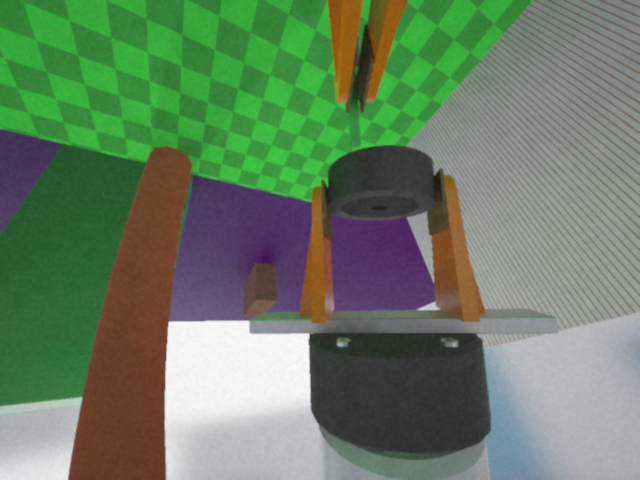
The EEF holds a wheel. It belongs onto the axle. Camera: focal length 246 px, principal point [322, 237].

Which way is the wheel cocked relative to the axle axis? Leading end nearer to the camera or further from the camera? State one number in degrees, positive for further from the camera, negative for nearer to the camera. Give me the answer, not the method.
1.5

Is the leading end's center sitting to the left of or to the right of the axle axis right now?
Right

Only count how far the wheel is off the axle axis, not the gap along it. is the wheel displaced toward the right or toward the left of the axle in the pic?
toward the right

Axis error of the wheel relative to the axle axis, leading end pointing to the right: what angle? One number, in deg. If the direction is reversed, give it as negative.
2.9
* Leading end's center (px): [378, 171]
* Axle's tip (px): [355, 144]
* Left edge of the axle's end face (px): [349, 145]
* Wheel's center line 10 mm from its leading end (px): [378, 192]
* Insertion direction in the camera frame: [-0.04, -0.99, 0.15]
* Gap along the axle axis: 14.1 mm
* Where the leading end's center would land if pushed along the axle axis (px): [376, 141]
